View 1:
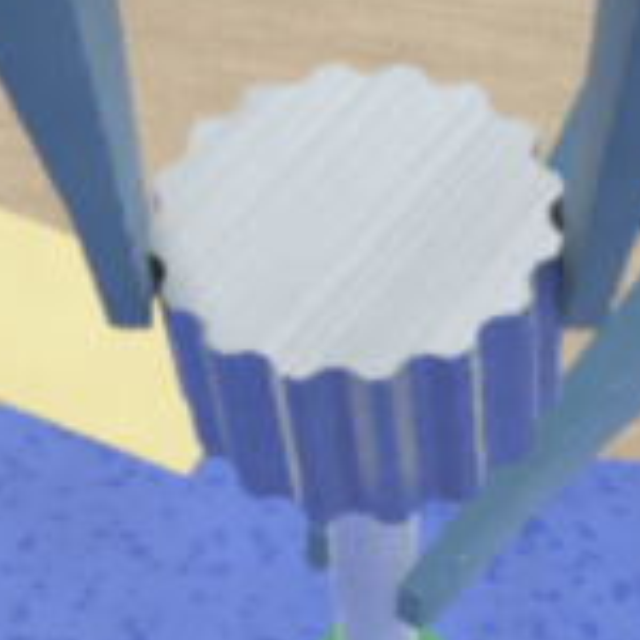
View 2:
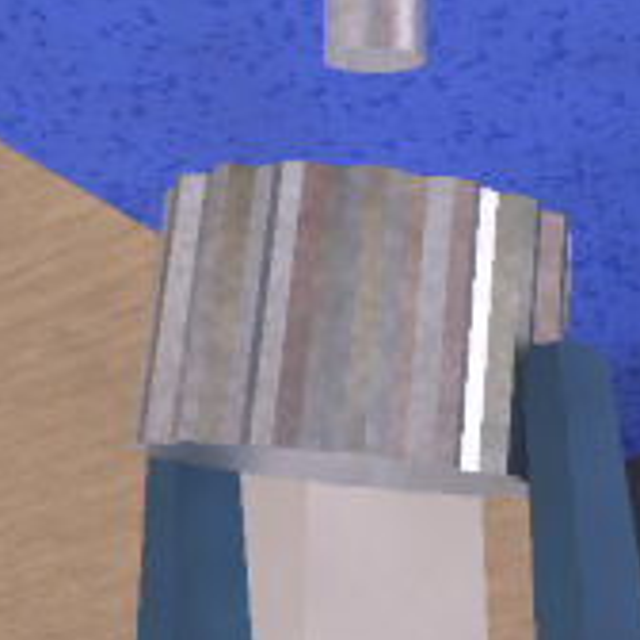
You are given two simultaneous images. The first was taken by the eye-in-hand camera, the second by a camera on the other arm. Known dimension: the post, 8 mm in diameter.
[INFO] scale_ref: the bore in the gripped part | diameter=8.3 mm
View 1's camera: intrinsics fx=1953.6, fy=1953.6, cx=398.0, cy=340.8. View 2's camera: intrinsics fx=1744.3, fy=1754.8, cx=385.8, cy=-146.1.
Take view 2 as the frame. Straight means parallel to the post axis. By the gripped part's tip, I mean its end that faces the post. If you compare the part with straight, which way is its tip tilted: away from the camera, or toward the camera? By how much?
Away from the camera, 3 degrees
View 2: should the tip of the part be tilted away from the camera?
no
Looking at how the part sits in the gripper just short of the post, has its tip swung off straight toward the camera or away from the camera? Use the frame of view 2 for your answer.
Its tip has swung 3° away from the camera.
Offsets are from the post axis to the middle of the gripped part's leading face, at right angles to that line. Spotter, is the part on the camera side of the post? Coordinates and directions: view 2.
Yes
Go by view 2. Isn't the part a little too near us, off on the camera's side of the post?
Yes
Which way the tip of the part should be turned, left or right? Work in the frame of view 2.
It should be turned to the left.
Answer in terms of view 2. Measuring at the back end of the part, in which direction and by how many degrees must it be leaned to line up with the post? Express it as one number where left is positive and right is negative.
-5°
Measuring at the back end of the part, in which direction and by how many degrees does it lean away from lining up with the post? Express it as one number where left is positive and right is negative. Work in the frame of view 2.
+5°
